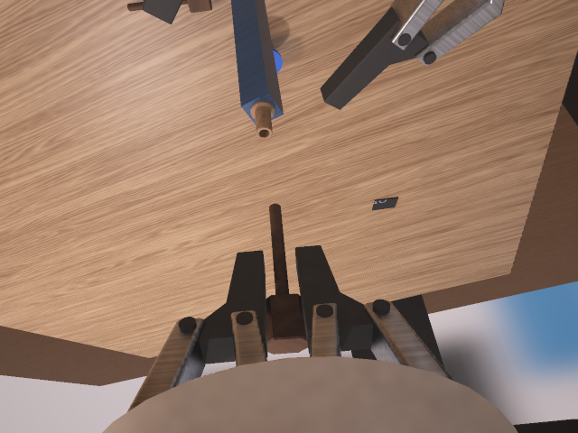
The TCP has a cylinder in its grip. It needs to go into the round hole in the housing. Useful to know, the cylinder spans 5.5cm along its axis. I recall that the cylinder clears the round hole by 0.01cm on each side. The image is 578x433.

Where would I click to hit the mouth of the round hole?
(264, 133)
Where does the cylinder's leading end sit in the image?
(274, 205)
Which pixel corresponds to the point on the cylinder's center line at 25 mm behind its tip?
(279, 262)
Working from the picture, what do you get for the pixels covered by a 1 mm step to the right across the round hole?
2.2
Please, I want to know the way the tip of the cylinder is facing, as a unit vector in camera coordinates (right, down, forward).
[-0.08, -0.81, 0.57]
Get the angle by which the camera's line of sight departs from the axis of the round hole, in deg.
43
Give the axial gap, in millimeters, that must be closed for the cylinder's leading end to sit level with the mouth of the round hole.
46 mm
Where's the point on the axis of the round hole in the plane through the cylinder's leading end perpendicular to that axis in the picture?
(270, 213)
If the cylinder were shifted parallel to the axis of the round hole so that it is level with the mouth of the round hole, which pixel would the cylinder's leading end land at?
(267, 125)
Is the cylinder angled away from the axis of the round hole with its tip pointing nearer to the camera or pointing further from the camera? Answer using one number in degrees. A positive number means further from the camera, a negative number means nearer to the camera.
0
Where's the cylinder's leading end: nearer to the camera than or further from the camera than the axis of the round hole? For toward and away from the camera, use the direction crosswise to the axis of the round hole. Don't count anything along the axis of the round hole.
nearer
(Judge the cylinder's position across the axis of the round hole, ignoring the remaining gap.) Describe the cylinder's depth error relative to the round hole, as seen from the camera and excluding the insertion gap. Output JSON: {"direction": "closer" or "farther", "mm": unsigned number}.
{"direction": "closer", "mm": 5}
